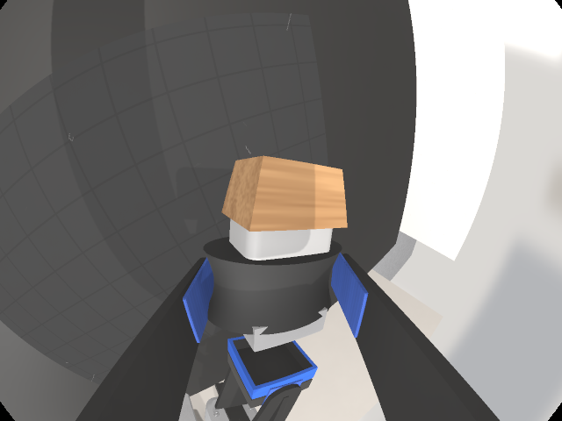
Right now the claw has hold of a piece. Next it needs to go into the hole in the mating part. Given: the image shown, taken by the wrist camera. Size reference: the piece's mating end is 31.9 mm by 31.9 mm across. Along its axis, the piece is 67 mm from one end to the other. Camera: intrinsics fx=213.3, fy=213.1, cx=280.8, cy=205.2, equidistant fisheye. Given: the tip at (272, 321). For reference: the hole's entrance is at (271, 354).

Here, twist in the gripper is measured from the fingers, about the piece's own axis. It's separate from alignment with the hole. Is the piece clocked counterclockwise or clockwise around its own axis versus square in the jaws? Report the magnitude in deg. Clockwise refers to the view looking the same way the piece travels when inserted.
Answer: counterclockwise, 27.5°
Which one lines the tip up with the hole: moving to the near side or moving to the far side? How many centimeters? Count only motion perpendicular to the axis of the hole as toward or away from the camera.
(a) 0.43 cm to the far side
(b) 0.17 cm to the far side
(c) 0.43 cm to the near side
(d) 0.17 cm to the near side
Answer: a
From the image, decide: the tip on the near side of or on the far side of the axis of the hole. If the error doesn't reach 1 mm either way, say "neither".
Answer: near side
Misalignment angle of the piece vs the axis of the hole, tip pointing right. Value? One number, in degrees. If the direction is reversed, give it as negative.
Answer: 3.5
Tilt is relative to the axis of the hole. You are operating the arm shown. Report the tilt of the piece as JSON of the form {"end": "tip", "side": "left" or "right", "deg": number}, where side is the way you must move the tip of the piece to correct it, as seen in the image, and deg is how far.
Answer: {"end": "tip", "side": "left", "deg": 3.5}
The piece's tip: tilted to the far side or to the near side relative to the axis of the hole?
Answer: near side
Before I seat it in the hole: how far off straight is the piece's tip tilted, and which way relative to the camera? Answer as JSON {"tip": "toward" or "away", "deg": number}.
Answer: {"tip": "toward", "deg": 3.5}
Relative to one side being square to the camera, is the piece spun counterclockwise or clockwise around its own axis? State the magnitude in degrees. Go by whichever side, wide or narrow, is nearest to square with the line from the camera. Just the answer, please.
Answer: counterclockwise, 31.1°
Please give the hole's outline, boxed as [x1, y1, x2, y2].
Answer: [232, 329, 312, 386]
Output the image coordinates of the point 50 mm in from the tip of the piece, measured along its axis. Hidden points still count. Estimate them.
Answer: (282, 210)
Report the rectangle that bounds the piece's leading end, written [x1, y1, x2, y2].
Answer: [228, 299, 319, 352]
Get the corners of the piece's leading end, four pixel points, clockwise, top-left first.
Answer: (228, 309), (283, 299), (319, 331), (254, 352)
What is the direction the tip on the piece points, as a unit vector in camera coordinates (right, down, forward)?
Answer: [-0.09, 0.99, 0.11]
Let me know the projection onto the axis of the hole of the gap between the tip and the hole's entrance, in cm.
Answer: 2.88 cm
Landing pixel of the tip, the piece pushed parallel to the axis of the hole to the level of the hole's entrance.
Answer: (265, 359)
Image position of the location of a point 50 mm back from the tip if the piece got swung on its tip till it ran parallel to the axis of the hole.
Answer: (290, 213)
